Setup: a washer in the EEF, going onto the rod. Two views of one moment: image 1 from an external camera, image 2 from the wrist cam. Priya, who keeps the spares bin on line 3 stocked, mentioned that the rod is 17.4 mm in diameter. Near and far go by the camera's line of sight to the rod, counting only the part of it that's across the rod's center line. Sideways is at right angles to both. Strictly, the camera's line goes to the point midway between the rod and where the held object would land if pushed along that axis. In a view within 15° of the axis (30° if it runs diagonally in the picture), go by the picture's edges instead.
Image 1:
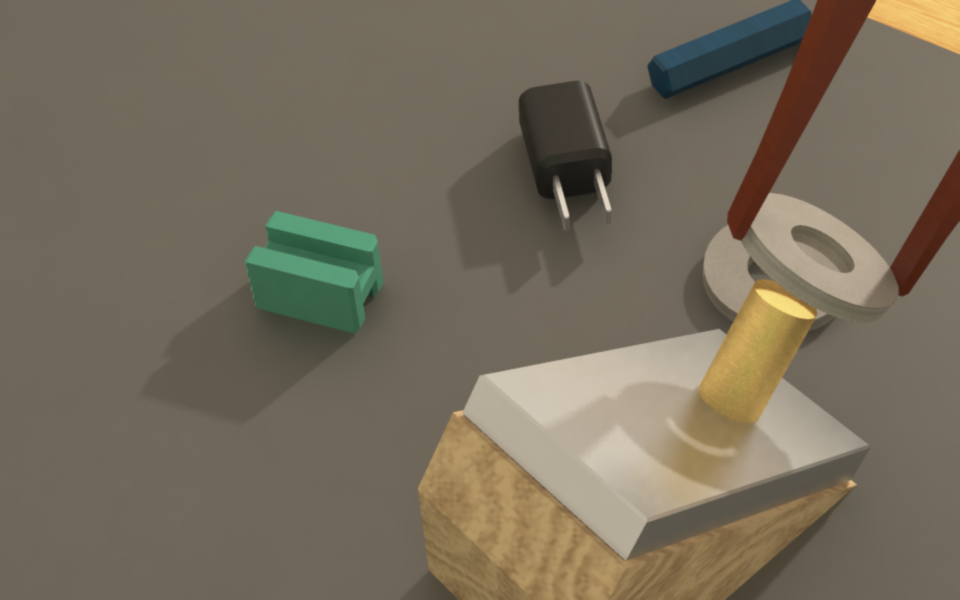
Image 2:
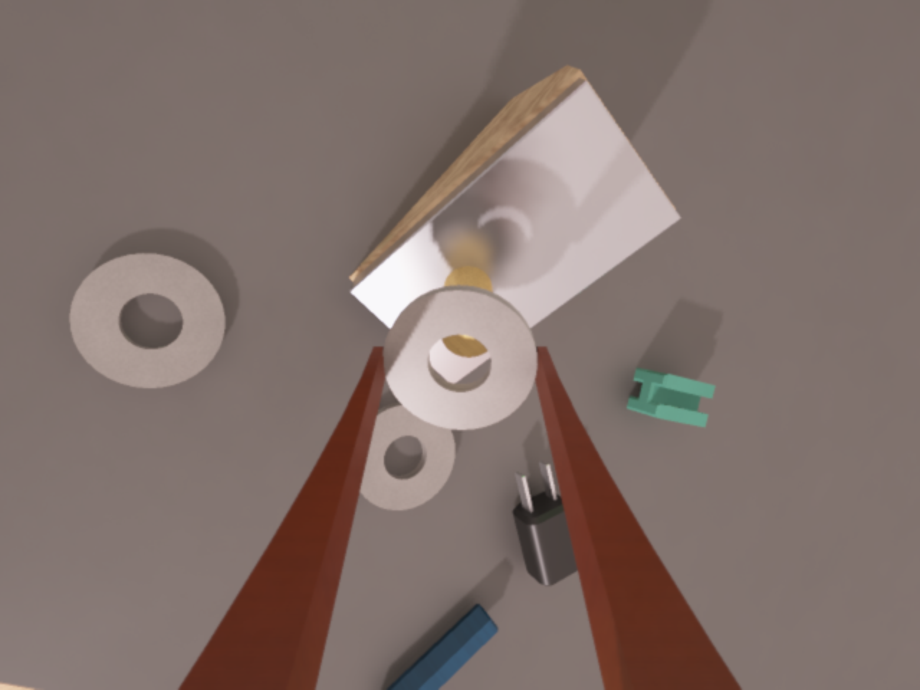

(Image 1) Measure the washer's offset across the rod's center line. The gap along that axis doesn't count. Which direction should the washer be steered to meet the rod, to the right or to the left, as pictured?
It should be steered to the left.

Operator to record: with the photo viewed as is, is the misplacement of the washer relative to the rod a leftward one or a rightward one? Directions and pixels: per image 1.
Rightward

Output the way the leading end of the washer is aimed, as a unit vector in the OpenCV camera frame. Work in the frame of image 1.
[-0.44, 0.74, 0.51]

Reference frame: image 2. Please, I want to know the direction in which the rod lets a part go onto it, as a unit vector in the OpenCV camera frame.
[0.00, -0.51, 0.86]

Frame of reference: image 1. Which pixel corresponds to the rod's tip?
(785, 298)

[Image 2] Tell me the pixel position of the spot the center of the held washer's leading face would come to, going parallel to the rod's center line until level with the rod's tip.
(460, 338)

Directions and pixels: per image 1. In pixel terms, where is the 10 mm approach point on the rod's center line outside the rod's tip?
(803, 265)

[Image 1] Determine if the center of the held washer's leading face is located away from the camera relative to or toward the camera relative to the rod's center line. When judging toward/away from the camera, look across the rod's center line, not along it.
away

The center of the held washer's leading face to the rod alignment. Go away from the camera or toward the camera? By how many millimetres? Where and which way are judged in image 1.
toward, 2.8 mm

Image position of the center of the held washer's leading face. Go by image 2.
(460, 356)

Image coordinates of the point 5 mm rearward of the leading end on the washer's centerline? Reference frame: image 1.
(822, 248)

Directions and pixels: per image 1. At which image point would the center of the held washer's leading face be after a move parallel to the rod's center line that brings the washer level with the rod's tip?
(793, 298)

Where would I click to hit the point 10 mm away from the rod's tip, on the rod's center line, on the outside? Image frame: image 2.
(469, 350)

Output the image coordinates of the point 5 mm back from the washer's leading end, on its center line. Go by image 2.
(459, 364)

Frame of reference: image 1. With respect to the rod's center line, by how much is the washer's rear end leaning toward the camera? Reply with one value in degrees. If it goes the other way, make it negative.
4

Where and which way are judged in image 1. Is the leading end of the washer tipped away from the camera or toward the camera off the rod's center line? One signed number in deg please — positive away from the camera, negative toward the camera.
4

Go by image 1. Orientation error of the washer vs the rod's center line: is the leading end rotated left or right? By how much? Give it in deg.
left, 6°

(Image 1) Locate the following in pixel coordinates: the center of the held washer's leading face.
(811, 264)

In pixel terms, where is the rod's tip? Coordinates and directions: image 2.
(469, 333)
